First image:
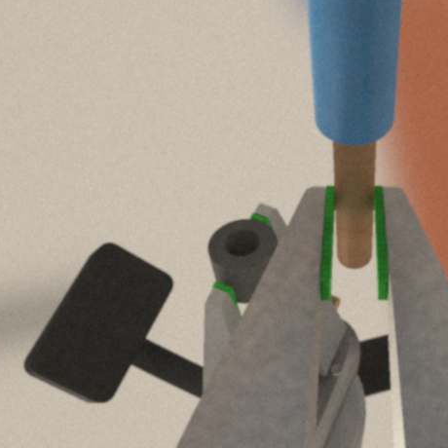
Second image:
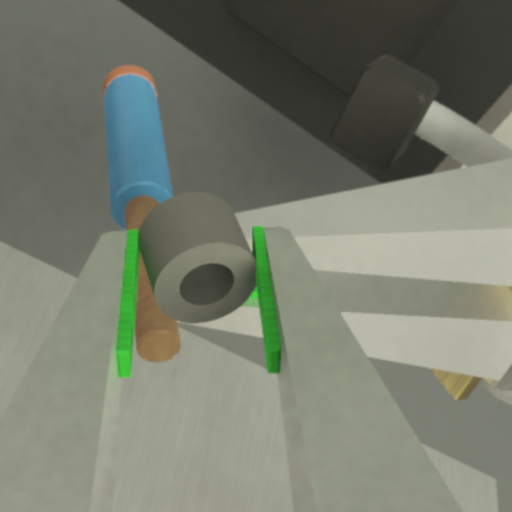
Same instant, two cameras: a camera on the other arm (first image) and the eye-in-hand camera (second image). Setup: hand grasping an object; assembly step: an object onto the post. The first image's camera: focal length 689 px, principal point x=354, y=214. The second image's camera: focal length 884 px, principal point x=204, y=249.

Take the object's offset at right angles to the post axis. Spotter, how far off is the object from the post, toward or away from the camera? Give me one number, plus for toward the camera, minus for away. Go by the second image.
+27 mm
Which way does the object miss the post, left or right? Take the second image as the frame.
right
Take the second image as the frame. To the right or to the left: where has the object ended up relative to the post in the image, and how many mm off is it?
To the right, 8 mm
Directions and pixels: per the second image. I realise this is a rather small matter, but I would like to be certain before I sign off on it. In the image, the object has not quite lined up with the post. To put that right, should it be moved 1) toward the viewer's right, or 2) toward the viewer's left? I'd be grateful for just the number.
2
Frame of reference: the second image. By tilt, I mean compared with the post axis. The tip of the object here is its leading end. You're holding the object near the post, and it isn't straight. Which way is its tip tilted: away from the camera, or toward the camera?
toward
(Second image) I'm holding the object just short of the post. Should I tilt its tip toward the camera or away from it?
Away from the camera.
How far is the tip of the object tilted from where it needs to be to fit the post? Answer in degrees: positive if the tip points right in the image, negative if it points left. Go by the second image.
-7°
